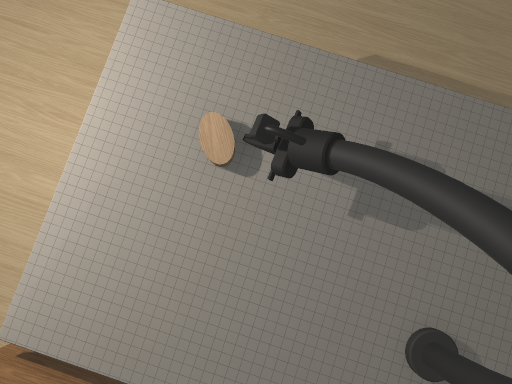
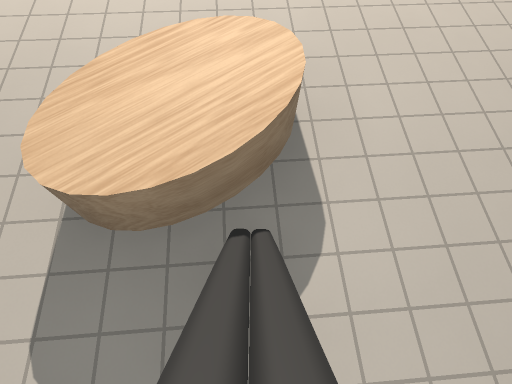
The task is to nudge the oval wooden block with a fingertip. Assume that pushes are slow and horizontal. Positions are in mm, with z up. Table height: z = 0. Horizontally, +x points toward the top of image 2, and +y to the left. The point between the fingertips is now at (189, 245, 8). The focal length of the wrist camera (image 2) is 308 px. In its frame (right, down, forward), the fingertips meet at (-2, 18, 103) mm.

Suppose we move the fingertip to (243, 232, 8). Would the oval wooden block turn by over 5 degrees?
Yes

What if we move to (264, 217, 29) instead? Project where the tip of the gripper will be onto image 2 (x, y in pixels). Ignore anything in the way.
(324, 40)

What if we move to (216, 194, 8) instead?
(384, 175)

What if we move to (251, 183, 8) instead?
(396, 106)
